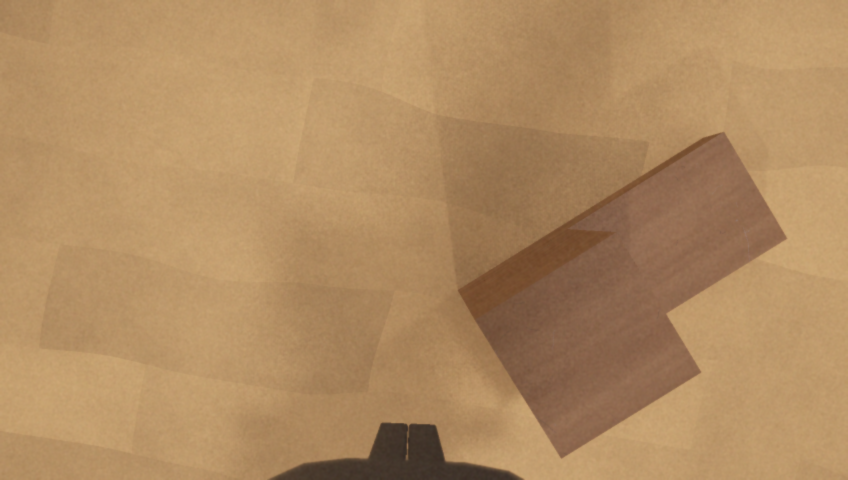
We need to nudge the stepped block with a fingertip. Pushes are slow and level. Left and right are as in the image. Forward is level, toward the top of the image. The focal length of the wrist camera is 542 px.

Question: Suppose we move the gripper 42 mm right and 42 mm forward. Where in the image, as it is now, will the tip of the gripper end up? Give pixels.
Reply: (563, 293)

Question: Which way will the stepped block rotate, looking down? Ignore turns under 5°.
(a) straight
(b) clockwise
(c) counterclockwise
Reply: b
